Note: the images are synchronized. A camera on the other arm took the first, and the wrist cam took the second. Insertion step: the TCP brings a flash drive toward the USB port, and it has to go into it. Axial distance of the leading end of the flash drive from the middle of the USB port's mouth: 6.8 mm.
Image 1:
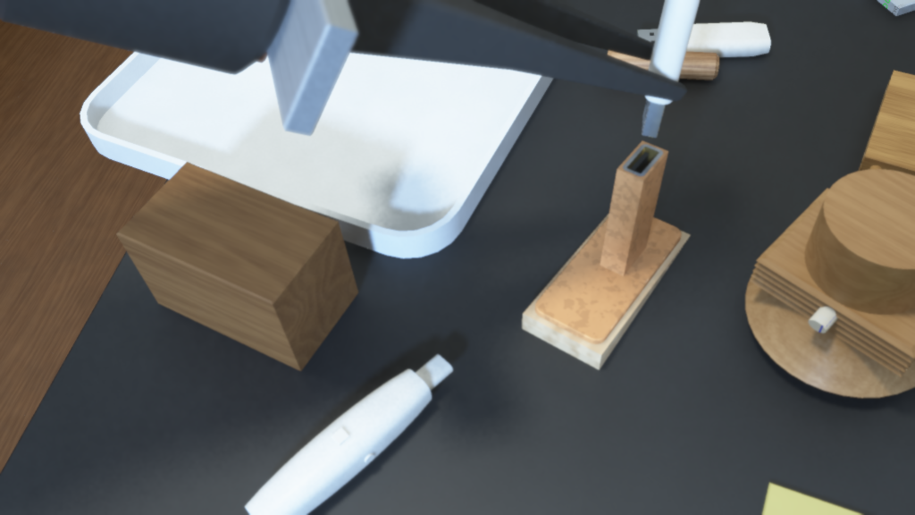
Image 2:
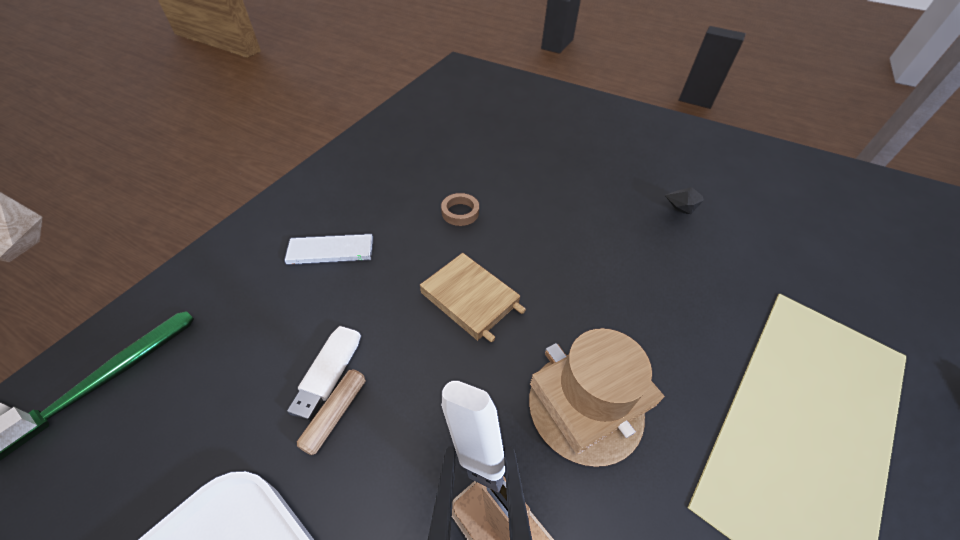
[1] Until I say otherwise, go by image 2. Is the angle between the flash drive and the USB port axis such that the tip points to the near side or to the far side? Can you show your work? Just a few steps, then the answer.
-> If it were straight, the flash drive would be seen about 19° from end-on
It's seen about 25° from end-on
Its rear end leans 25 - 19 = 6° to the far side, so its tip points to the near side
Answer: near side
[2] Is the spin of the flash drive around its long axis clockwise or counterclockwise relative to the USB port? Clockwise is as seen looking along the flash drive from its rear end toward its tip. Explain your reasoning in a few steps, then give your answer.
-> Across its tip, its midline runs from [471, 472] to [501, 486]
Matched to the USB port, that would run from [475, 466] to [497, 492]
So it's rolled about 24° counterclockwise
Answer: counterclockwise
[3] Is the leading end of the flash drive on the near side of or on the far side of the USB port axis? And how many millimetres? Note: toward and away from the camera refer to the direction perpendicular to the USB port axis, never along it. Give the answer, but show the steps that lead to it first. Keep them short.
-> Image 2: tip at [486, 479], USB port at [505, 497]
Image 1: tip at [649, 126], USB port at [643, 160]
Let g be the gap along the axis, d the offset away from image 2's camera, and s the offset to the right in image 2
s ≈ -6.3 mm
In image 2 it looks 5.7 mm out along the axis: 0.29 g + 0.96 d + 0.06 s = 5.7
In image 1 it looks 10.1 mm out along the axis: 0.78 g + 0.35 d - 0.52 s = 10.1
Solving: g = 6.8 mm, d = 4.3 mm
Answer: far side, 4.3 mm
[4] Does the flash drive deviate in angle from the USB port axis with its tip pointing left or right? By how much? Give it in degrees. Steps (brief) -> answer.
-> Tip at [486, 479]
50 mm back along its center line: [466, 398]
If it were straight, that would be at [478, 412]
The difference has a component of 11.4 px left
At about 3.66 px/mm, that's 11.4 / 3.66 = 3.1 mm
Its rear end leans asin(3.1 / 50) = 4° that way, so its tip points right
Answer: right, 4 deg
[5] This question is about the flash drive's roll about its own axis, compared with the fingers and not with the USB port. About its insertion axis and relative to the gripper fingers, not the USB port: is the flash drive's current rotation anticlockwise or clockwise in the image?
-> clockwise
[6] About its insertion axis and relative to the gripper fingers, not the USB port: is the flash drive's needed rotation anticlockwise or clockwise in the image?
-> anticlockwise
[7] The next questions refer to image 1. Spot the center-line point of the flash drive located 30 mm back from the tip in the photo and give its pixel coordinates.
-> [673, 32]
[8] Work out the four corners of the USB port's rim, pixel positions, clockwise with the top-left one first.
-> [645, 146], [659, 152], [640, 174], [626, 168]
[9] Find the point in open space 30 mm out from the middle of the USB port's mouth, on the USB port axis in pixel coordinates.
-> [660, 74]
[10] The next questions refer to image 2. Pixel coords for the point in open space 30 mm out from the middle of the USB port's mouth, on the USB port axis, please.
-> [504, 465]
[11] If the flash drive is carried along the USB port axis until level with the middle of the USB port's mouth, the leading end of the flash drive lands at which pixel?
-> [486, 486]
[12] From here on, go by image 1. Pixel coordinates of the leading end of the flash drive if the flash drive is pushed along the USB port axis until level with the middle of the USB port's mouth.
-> [646, 144]
